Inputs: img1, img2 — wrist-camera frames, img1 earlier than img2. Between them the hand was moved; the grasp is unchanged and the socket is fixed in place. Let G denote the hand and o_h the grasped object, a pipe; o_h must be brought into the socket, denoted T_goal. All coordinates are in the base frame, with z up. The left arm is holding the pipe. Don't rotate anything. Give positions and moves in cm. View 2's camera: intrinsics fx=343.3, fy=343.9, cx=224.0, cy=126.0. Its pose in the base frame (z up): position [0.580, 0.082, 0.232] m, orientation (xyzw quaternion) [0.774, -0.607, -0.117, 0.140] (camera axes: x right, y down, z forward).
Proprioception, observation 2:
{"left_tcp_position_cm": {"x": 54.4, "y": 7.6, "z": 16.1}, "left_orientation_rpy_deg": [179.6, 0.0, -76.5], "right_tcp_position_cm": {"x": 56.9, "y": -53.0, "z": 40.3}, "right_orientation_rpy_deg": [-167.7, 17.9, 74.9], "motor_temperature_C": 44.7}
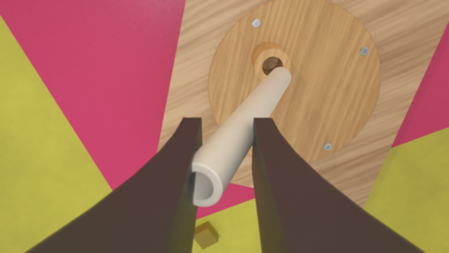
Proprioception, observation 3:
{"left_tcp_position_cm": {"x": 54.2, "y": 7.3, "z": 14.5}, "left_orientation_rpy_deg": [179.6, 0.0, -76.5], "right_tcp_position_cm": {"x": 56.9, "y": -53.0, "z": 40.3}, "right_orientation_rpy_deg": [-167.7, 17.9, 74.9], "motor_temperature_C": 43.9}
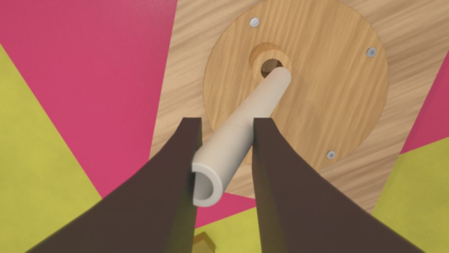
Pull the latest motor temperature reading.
43.9 C
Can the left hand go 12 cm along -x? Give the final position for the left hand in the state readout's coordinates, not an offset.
{"x": 42.2, "y": 7.3, "z": 14.5}
